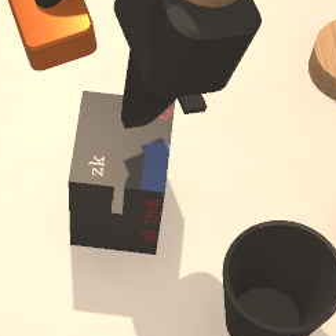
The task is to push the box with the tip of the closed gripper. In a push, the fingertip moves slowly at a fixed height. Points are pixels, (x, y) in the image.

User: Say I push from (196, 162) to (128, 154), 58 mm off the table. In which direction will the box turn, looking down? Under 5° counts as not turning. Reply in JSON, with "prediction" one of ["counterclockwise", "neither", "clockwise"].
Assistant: {"prediction": "counterclockwise"}
